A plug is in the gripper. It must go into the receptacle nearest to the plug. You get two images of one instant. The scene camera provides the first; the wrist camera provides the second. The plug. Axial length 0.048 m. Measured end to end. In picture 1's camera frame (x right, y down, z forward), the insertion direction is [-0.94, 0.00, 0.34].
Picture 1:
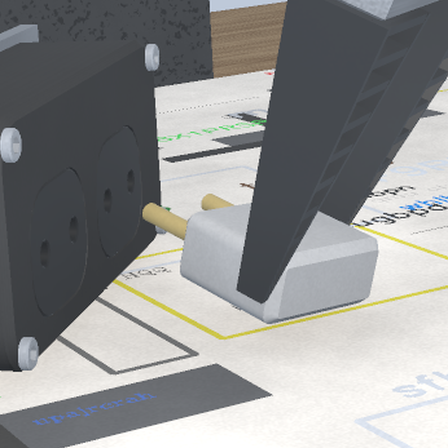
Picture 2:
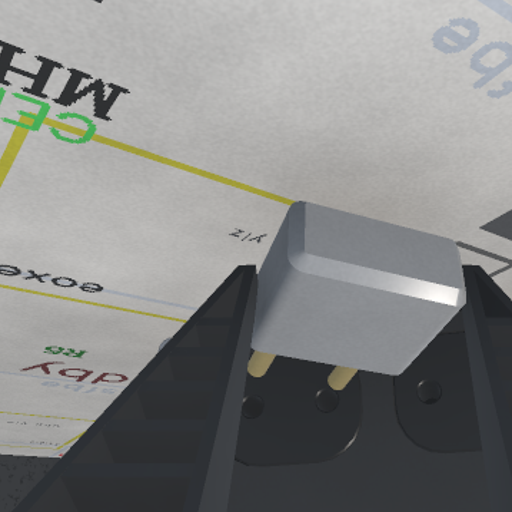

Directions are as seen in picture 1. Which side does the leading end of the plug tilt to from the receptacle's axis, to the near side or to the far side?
far side
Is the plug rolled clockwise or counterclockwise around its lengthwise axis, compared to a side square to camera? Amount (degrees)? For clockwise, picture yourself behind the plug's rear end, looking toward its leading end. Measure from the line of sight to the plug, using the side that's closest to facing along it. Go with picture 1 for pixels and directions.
26.0° counterclockwise
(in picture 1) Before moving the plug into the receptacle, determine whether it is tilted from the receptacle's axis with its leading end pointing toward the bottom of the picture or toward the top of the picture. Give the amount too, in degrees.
19.5° up
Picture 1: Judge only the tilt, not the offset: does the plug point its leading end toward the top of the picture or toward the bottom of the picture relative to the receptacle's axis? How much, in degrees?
19.5° up
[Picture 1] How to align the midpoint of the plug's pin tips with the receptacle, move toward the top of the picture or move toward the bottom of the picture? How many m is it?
0.003 m up
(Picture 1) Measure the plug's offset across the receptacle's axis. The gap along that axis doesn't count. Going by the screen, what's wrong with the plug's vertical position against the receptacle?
It's low
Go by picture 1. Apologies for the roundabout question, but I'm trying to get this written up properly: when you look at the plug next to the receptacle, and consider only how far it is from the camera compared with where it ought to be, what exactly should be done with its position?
Move it farther from the camera
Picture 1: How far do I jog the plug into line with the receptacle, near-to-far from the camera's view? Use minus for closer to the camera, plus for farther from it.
+5 mm
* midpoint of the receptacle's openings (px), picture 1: (119, 191)
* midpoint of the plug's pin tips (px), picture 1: (177, 205)
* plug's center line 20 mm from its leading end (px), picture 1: (236, 236)
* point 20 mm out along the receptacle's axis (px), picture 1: (199, 191)
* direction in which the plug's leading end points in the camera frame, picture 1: [-0.62, -0.32, 0.72]
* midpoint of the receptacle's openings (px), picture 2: (289, 403)
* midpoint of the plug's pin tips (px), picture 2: (296, 376)
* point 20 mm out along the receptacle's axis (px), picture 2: (267, 382)
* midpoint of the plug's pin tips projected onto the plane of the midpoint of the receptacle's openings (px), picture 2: (311, 393)
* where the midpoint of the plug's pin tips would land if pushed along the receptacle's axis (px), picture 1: (113, 205)
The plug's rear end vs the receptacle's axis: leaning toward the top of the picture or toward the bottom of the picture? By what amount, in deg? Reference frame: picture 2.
13.4° up
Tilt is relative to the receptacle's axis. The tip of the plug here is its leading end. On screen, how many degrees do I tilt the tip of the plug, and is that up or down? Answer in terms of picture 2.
13.4°, up
